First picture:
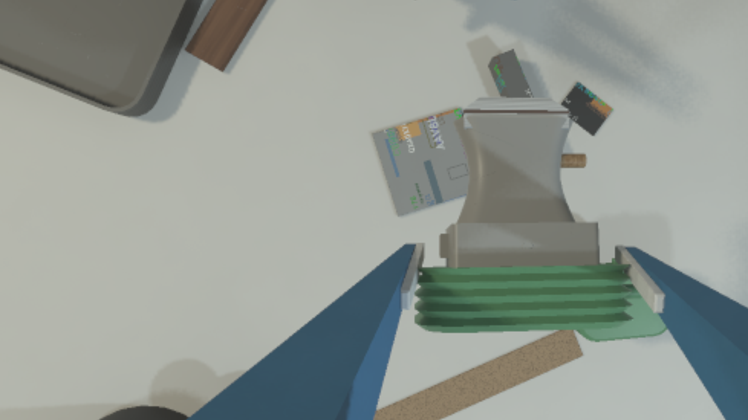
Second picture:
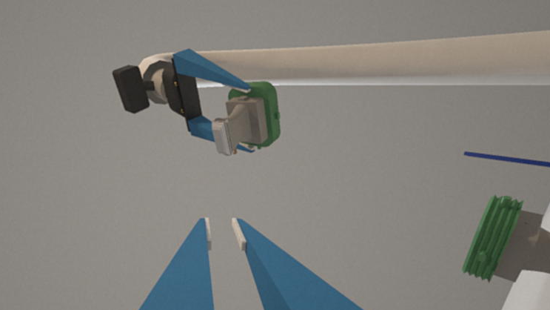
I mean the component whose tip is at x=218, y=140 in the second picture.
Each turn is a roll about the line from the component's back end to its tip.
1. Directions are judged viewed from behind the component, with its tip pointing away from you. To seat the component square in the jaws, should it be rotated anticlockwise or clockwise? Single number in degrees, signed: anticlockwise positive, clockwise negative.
6
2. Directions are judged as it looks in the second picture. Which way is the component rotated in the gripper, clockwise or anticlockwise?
anticlockwise
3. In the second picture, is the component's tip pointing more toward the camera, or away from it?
toward
